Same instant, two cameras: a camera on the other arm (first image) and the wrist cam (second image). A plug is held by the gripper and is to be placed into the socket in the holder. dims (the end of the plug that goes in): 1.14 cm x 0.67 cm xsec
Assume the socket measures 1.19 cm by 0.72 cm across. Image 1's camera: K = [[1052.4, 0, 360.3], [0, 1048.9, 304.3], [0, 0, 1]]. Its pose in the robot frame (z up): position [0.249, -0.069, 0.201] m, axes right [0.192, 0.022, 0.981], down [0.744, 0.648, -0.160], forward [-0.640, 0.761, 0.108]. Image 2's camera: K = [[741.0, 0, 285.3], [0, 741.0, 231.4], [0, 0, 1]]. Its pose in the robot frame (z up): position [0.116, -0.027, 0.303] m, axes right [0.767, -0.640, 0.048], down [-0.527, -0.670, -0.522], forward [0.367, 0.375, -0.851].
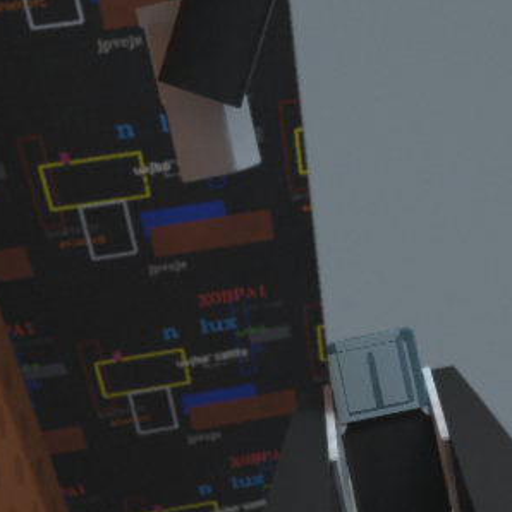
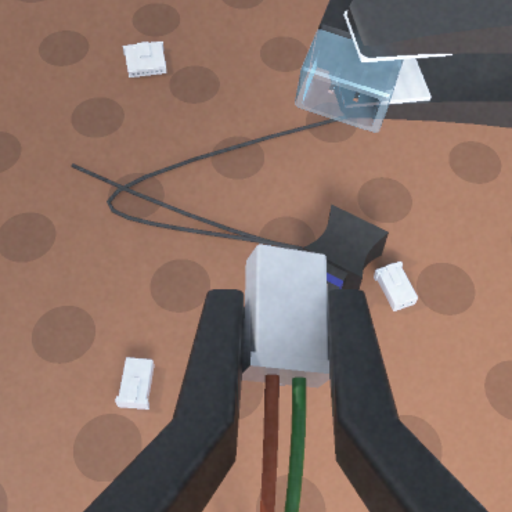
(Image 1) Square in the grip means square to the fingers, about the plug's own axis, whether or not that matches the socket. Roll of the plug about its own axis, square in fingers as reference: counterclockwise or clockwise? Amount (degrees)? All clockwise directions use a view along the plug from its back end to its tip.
Clockwise, 19 degrees
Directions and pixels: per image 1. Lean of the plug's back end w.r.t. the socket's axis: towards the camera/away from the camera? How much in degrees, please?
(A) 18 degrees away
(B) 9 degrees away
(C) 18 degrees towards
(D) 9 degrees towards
C
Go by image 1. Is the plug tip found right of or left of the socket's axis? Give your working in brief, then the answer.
Tip at (223, 172), socket at (366, 341)
Gap along the axis ≈ 22.8 mm
Pushed straight in, it lands at (260, 363)
Its miss has a component of 107.8 px left
Scale that way ≈ 8.79 px/mm
Offset = 107.8 / 8.79 = 12.3 mm
Answer: Left
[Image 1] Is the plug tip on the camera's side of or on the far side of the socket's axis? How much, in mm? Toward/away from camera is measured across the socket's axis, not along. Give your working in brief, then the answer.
Image 1: tip at (223, 172), socket at (366, 341)
Image 2: tip at (285, 257), socket at (340, 102)
Let g be the gap along the axis, d the offset away from image 1's camera, and s the offset to the right in image 1
s ≈ -12.3 mm
In image 1 it looks 22.7 mm out along the axis: 1.0 g - 0.09 d = 22.7
In image 2 it looks 0.3 mm across the axis (right is positive): -1.0 d - 0.07 s = 0.3
Solving: g = 22.8 mm, d = 0.6 mm
Answer: Far side, 0.6 mm
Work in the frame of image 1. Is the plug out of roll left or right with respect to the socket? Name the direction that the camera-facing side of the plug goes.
Left
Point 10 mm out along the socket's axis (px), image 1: (348, 257)
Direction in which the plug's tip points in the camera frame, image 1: [0.20, 0.96, 0.18]
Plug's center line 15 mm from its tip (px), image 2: (285, 348)
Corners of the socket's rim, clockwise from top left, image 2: (307, 76), (381, 99), (371, 128), (301, 105)
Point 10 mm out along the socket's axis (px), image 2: (322, 151)
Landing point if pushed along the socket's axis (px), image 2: (326, 146)
